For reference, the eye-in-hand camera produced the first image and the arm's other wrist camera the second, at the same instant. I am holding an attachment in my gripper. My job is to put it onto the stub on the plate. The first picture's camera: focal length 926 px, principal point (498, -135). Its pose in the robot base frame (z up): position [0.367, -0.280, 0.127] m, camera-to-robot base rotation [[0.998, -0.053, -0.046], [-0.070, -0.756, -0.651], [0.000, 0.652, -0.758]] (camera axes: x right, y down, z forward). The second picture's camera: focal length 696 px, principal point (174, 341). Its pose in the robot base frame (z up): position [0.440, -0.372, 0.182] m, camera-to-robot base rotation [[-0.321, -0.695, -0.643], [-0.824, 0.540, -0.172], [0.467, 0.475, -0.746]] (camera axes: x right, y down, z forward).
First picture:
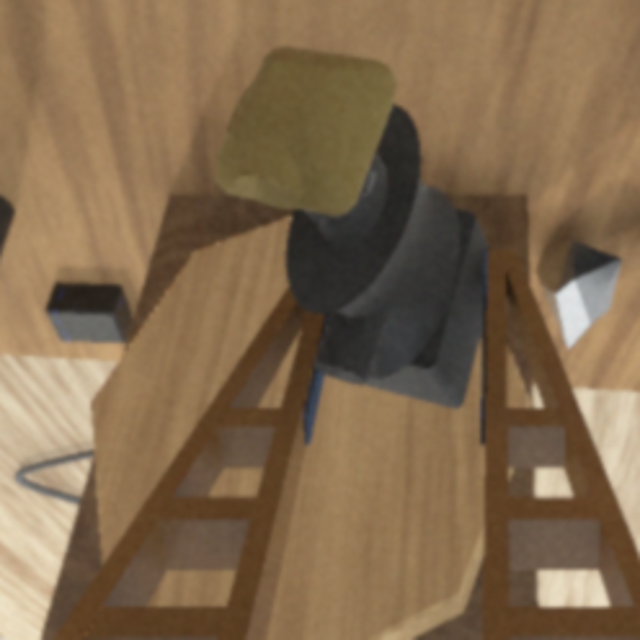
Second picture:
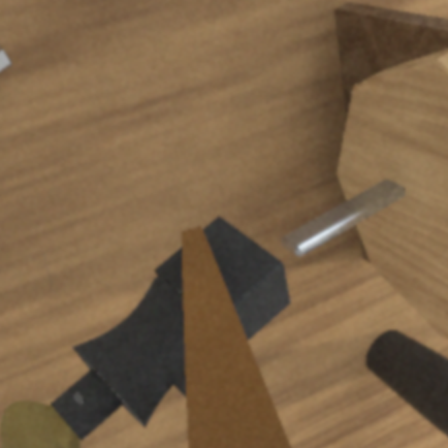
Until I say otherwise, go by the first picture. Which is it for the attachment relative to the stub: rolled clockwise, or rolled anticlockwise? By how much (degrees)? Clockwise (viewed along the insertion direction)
15 degrees clockwise
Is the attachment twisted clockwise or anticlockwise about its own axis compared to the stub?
Clockwise
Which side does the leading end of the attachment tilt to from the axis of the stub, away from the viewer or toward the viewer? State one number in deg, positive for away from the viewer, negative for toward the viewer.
2
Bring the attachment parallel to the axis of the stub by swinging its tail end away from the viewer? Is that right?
Yes
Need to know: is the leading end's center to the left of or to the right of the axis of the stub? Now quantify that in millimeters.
15.1 mm right
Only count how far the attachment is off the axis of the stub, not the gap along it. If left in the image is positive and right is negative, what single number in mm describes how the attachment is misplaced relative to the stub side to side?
-15.1 mm
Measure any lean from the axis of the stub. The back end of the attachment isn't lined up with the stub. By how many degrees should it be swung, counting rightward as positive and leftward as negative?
+10°
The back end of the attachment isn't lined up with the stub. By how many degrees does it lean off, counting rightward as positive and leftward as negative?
-10°
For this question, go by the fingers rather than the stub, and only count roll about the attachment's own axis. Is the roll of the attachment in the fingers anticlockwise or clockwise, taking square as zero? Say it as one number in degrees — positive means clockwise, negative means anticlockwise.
15
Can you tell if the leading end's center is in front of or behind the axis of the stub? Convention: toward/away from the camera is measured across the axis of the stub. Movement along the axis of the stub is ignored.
In front
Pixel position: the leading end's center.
(432, 322)
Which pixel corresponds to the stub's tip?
(322, 230)
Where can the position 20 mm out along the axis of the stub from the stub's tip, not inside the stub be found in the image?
(309, 174)
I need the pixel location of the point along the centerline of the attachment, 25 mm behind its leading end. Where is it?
(392, 259)
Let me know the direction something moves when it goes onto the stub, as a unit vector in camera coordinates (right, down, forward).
[0.00, 0.76, 0.65]
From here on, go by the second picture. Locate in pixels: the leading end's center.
(255, 259)
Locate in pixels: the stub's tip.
(288, 248)
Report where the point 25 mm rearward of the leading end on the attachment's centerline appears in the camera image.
(171, 331)
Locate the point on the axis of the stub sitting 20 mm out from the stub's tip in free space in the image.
(230, 281)
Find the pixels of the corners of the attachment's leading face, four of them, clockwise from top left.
(217, 213), (284, 262), (292, 304), (230, 256)
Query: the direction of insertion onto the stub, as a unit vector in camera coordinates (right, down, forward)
[0.84, -0.49, 0.22]
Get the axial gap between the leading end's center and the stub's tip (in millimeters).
24.9
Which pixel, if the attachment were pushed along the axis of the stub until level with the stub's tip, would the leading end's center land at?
(343, 209)
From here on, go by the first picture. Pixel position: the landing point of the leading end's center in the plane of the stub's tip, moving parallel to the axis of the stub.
(439, 386)
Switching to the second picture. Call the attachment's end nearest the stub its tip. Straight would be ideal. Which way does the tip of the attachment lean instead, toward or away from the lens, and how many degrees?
Toward the lens, 2°
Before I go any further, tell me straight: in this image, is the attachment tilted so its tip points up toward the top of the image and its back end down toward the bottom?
Yes
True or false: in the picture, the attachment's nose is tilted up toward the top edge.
True
